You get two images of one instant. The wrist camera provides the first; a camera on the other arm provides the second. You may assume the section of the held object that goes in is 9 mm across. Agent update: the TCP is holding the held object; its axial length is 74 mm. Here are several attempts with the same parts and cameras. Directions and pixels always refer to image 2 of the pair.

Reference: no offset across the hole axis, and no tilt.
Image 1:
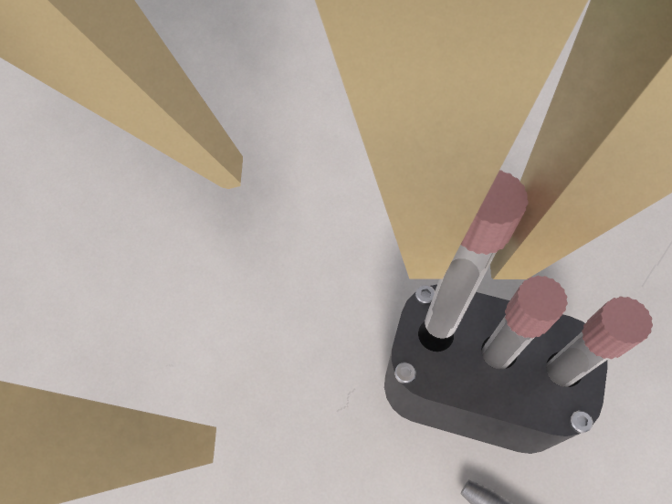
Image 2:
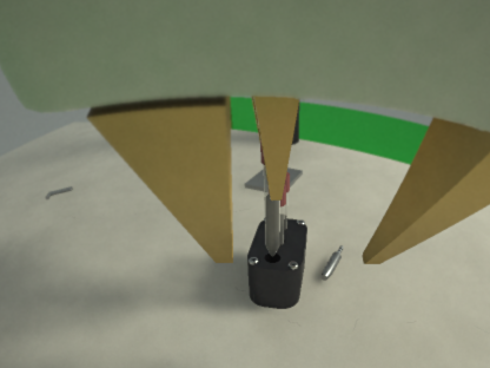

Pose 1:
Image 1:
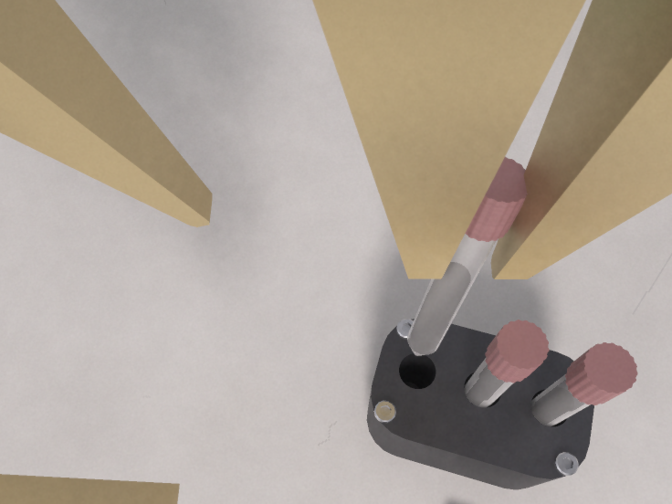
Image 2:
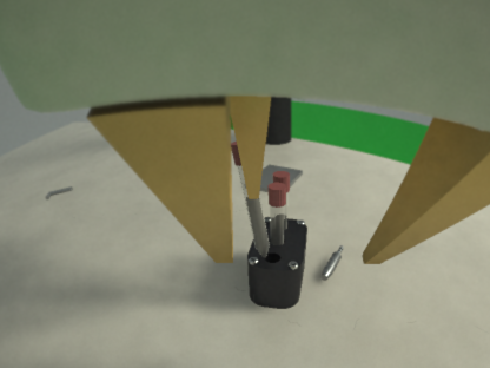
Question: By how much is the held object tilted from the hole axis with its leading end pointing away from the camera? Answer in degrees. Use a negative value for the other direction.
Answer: -5
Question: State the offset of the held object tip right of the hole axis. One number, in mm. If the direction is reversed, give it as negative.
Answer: -5
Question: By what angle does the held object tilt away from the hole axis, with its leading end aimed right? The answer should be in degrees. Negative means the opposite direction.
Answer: 9
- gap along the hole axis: 1 mm

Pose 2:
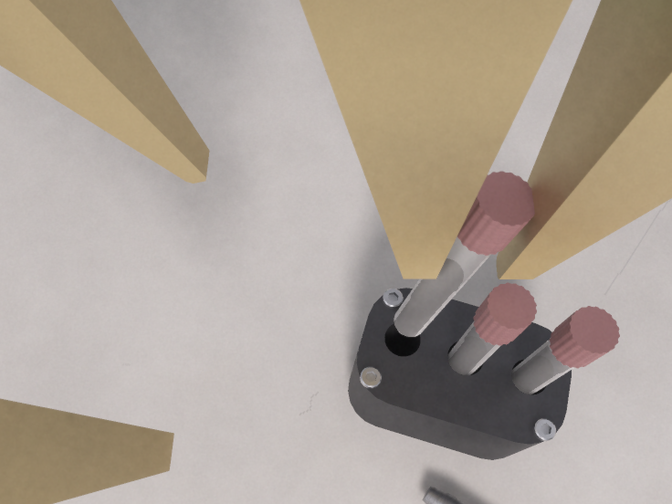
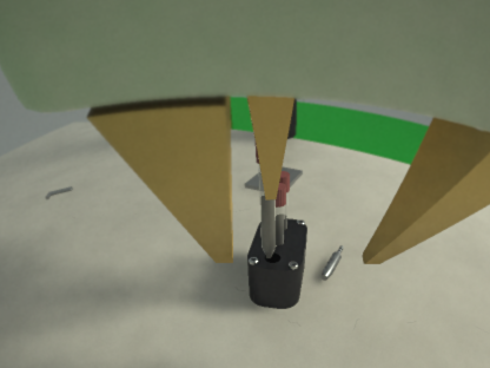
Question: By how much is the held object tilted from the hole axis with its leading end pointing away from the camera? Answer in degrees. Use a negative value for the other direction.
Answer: -5
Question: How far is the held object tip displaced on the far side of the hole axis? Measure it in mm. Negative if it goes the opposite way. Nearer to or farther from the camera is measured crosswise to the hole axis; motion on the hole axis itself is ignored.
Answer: 0
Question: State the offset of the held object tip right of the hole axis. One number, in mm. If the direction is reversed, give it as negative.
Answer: -2
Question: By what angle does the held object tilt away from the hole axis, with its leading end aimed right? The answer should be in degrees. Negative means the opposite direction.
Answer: 0
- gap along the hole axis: 0 mm

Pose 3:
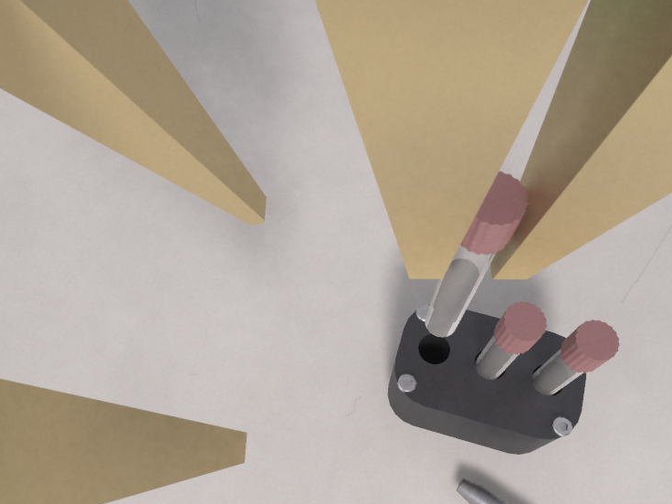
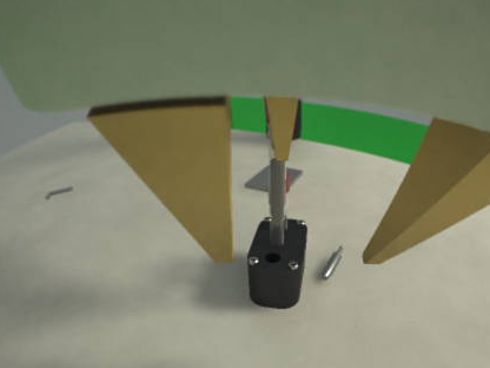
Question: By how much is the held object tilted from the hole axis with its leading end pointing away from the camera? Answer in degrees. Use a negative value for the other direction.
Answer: 0
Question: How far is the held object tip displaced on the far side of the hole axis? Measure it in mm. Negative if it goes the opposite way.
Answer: -2
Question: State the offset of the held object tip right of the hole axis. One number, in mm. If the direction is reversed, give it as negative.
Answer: 3
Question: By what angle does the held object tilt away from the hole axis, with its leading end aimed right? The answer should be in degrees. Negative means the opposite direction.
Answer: 0
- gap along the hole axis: 25 mm

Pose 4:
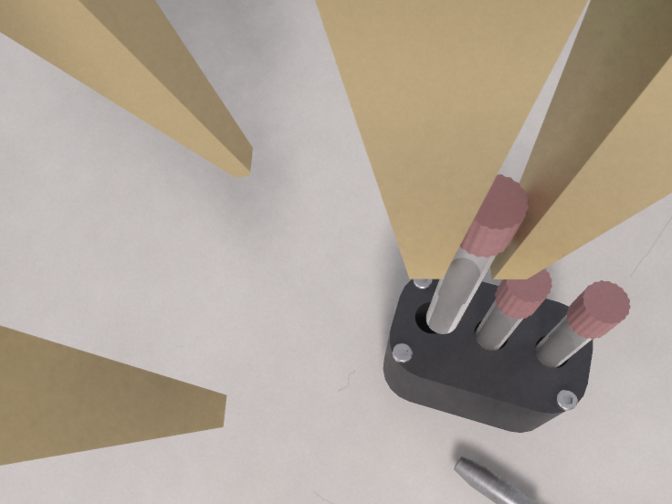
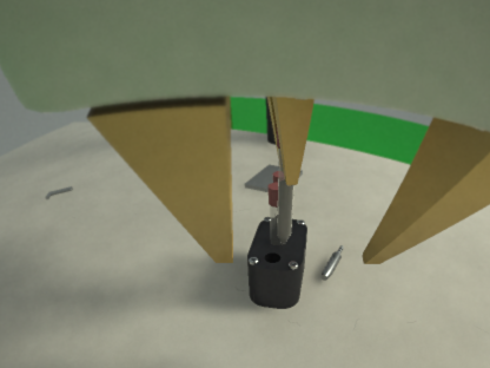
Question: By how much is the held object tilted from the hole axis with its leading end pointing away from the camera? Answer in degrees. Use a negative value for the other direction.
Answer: 0
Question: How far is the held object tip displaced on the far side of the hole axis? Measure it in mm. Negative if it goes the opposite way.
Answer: 1
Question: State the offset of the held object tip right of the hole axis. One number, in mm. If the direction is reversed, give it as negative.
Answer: 7
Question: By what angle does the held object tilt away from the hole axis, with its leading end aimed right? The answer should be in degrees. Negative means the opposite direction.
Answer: -2
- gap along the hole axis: 11 mm
